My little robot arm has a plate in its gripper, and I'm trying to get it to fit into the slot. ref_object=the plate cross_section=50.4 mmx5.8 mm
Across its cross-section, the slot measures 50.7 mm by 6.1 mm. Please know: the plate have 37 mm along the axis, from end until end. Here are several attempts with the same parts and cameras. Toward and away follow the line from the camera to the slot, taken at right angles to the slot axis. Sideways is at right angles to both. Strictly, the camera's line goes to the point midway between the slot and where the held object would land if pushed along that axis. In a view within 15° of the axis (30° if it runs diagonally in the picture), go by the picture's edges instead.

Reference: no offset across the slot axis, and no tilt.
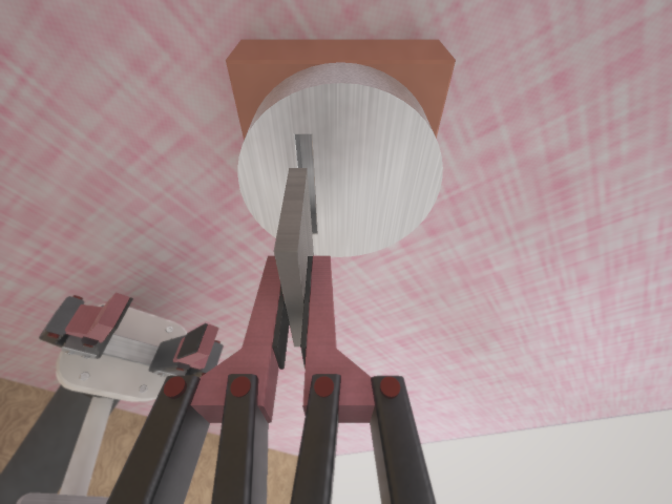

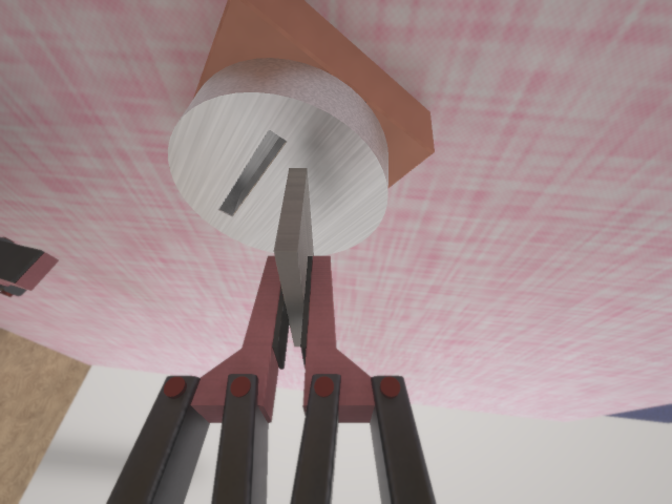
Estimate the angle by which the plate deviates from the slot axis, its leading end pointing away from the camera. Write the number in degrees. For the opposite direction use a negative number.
10
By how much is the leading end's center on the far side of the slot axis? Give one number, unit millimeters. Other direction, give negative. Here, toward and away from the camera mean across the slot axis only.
1.0
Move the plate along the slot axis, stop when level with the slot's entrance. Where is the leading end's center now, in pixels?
(308, 202)

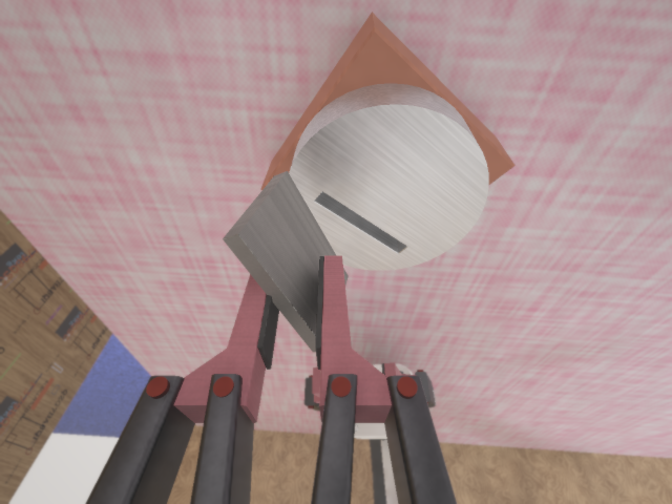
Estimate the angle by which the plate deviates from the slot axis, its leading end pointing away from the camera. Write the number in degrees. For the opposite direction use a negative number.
5
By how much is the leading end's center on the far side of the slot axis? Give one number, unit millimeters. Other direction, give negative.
-13.5
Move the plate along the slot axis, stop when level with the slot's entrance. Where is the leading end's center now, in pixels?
(319, 199)

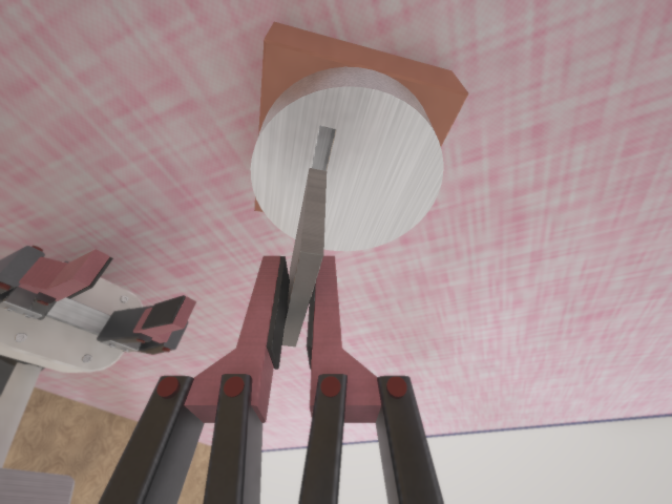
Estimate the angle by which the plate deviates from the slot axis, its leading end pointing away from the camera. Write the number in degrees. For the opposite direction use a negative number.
0
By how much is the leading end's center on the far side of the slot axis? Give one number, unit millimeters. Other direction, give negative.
-0.2
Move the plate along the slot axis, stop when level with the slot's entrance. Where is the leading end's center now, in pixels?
(310, 180)

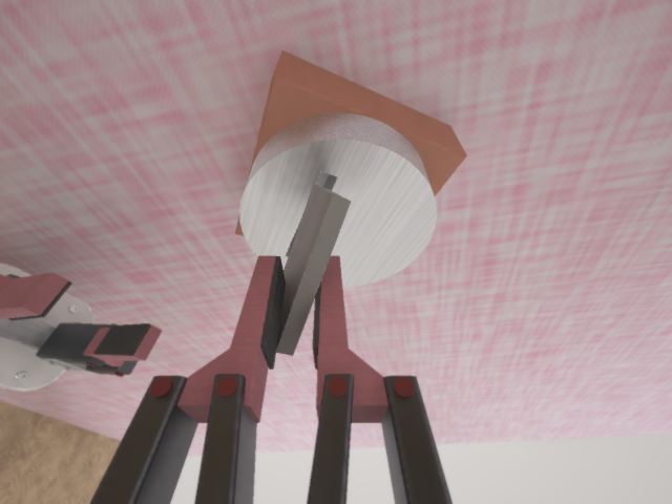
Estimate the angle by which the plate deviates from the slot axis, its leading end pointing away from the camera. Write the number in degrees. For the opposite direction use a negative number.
32
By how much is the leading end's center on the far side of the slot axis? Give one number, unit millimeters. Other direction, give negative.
0.7
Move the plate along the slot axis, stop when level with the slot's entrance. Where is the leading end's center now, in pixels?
(302, 222)

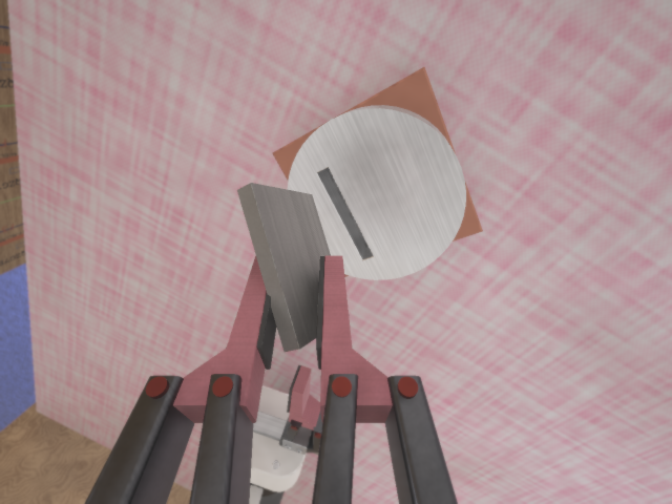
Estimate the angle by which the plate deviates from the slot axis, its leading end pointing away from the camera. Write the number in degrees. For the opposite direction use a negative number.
15
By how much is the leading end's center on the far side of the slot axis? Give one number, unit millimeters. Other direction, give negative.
2.7
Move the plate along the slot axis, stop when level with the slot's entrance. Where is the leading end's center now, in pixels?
(343, 220)

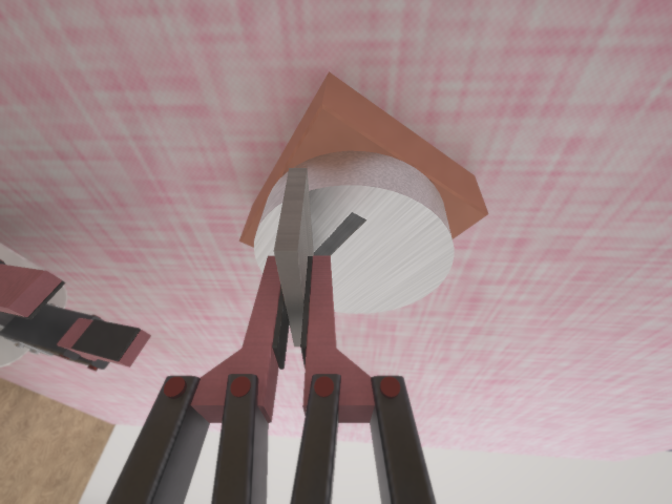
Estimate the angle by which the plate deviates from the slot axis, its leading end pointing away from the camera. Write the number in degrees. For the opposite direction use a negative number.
3
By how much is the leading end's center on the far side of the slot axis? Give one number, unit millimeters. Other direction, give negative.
-15.3
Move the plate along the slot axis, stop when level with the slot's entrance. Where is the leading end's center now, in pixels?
(304, 223)

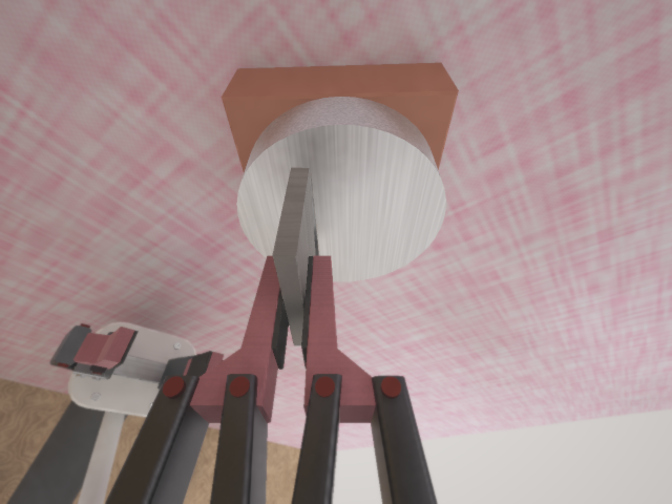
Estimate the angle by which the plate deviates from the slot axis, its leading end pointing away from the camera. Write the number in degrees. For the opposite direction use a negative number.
0
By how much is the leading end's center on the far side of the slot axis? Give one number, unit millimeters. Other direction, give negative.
-9.1
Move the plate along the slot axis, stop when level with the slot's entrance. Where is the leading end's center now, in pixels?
(307, 207)
